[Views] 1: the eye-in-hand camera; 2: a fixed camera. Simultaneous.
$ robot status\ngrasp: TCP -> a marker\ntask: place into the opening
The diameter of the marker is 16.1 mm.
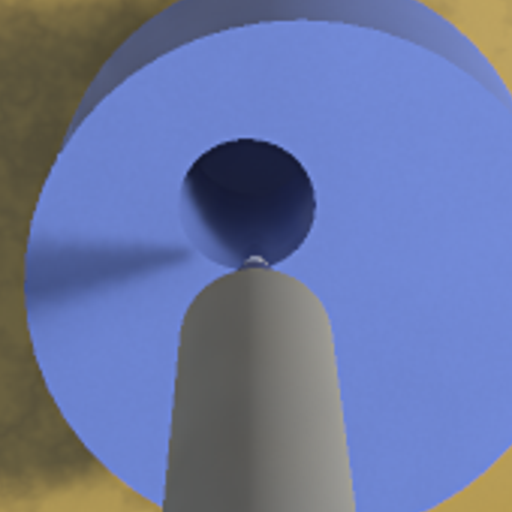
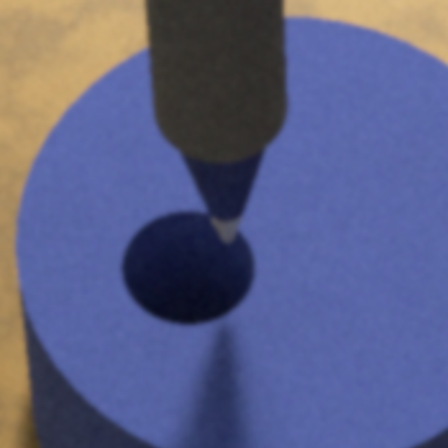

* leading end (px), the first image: (254, 262)
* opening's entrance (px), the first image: (247, 205)
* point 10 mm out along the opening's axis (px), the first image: (245, 229)
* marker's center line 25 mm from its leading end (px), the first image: (255, 332)
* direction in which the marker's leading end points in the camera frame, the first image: [-0.06, -0.22, 0.97]
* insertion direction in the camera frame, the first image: [-0.04, -0.24, 0.97]
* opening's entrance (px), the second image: (188, 267)
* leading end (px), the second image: (227, 237)
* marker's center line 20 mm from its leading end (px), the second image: (222, 145)
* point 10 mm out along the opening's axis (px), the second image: (186, 224)
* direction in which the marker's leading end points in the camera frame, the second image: [-0.02, 0.43, 0.90]
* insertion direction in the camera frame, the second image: [-0.04, 0.41, 0.91]
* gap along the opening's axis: 7 mm
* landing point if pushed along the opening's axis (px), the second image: (228, 268)
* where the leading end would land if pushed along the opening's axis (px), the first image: (255, 243)
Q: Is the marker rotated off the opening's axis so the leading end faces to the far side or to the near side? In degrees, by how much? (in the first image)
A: 1 deg to the far side
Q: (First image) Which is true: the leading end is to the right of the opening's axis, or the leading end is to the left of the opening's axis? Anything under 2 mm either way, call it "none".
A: none
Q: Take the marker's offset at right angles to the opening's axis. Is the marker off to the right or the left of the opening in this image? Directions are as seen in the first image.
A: The right
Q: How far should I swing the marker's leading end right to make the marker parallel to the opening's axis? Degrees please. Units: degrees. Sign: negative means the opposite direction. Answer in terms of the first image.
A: 1
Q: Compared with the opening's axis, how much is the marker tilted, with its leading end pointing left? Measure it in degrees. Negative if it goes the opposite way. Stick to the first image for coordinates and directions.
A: 1
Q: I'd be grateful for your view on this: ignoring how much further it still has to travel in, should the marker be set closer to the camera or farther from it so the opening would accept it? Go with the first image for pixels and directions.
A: closer
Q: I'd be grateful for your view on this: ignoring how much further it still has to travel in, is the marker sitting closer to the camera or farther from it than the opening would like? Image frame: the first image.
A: farther
